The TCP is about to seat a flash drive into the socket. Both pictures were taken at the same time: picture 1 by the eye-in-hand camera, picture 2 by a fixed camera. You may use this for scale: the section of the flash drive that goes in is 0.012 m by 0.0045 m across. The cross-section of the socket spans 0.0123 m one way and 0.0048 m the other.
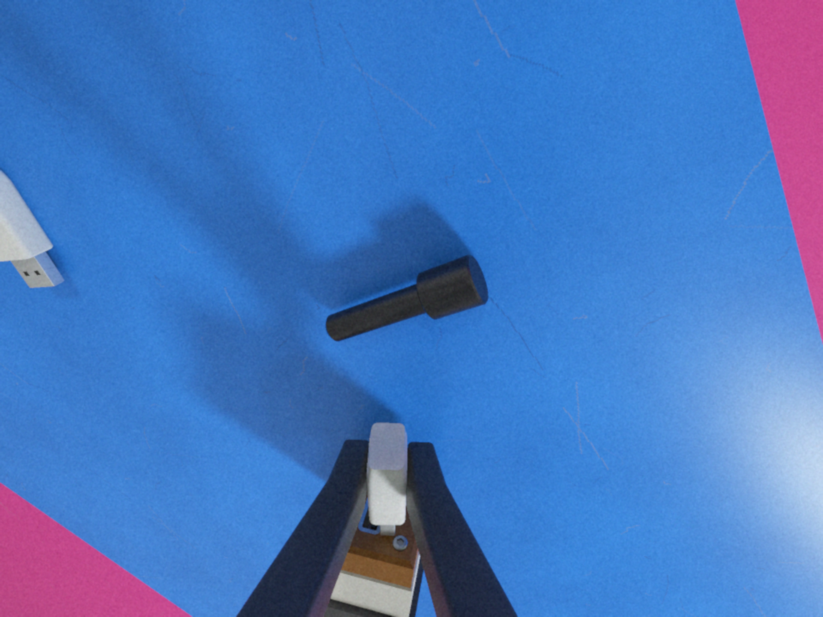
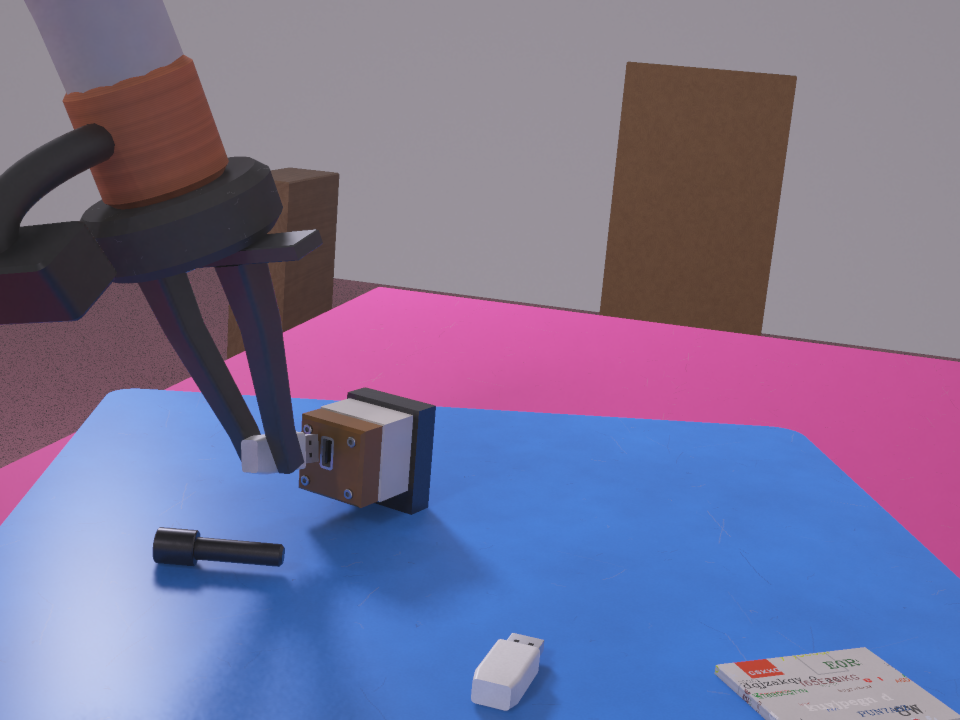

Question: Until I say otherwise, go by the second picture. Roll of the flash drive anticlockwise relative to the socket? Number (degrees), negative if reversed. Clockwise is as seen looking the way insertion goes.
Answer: 12
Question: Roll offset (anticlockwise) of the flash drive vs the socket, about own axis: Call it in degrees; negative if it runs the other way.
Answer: 12
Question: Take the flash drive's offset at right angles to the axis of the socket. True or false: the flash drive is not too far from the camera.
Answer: False
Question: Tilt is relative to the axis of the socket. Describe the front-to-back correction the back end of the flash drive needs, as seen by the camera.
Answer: Leaning away from the camera
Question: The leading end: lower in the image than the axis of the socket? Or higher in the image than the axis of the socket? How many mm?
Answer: higher, 3.9 mm
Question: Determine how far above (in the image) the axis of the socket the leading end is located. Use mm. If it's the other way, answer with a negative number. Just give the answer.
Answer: 3.9
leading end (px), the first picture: (388,515)
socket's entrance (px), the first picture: (374,511)
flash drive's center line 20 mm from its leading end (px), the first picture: (388,485)
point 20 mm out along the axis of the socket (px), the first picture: (375,473)
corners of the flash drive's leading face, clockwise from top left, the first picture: (382,496), (396,497), (394,535), (380,535)
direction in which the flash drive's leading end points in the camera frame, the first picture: [-0.03, 0.75, 0.66]
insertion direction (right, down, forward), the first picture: [-0.07, 0.83, 0.55]
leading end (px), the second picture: (314,447)
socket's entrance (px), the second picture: (326,453)
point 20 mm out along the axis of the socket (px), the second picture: (296,463)
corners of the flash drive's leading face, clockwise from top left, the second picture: (310,433), (318,433), (319,461), (311,461)
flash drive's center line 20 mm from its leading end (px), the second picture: (284,451)
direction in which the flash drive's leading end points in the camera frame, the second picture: [0.51, -0.03, 0.86]
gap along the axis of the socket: 2.2 mm
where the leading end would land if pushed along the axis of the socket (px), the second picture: (318,446)
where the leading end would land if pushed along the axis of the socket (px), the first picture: (388,519)
